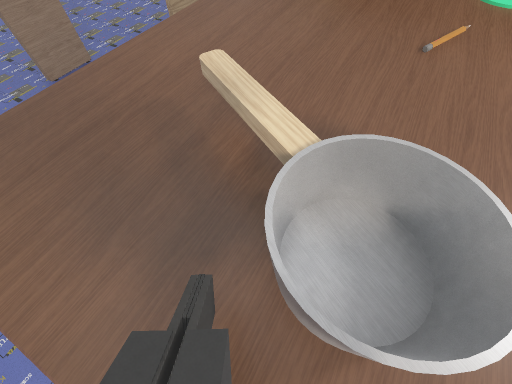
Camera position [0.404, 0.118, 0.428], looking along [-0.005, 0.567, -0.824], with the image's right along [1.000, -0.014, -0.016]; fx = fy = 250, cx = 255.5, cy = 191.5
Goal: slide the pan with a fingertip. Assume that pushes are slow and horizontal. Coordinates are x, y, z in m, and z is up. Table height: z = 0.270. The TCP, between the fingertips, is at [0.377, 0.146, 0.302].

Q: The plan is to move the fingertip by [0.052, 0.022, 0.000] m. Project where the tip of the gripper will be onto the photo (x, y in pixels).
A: [305, 247]

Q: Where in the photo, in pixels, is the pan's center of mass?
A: [349, 233]

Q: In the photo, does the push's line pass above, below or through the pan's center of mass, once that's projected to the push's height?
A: Through it

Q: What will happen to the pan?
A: It slides along with almost no turn.

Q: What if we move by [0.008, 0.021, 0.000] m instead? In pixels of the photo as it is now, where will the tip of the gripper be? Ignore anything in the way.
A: [223, 251]

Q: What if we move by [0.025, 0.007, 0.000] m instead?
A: [256, 277]

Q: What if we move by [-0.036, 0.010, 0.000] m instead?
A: [134, 274]

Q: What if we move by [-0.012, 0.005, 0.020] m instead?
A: [168, 270]

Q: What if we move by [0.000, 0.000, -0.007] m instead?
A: [206, 296]

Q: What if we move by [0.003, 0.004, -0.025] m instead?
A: [217, 294]
